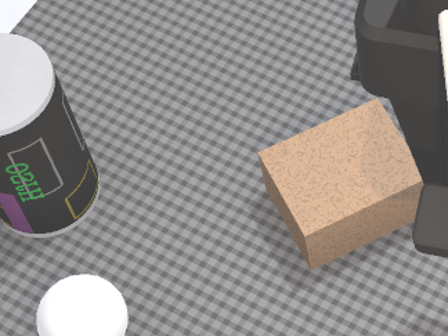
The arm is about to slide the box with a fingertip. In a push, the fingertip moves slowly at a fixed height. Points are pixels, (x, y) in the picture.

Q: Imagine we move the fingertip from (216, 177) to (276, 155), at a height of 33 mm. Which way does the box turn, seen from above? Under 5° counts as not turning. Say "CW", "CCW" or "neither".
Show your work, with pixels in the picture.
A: In the picture, it goes mostly right.
The center of mass is at (344, 183). Projected to the push's height, it's at (343, 174).
The push's line passes above the center of mass.
Pushing right, above the center of mass, turns it clockwise.
Answer: CW
